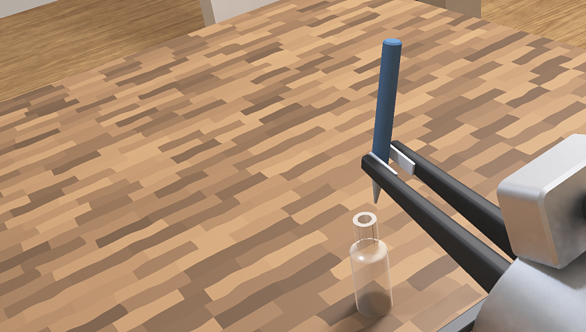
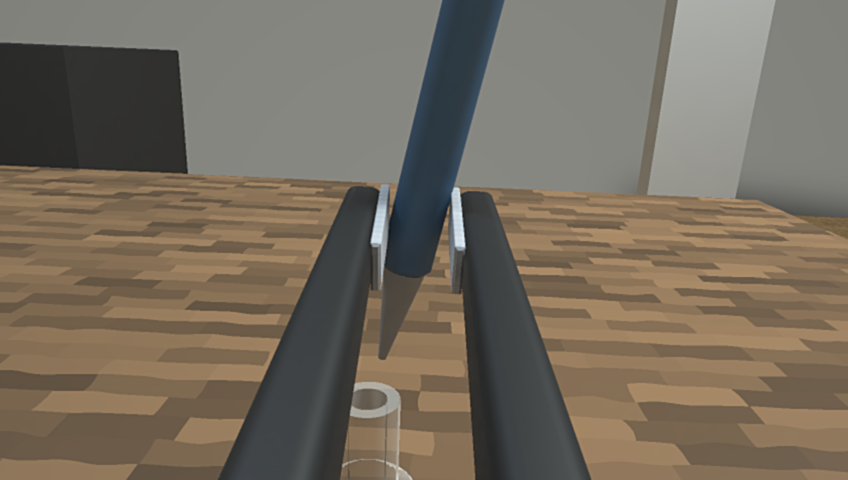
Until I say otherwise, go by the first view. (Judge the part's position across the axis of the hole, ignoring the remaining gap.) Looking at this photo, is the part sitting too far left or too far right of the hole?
It's sitting too far right.
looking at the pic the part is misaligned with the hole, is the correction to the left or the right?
to the left
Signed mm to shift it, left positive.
7.4 mm
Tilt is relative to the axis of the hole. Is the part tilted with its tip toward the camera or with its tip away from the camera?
It's tilted 6° with its tip toward the camera.
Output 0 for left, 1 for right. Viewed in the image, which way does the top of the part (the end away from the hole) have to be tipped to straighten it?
0
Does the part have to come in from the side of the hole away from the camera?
No
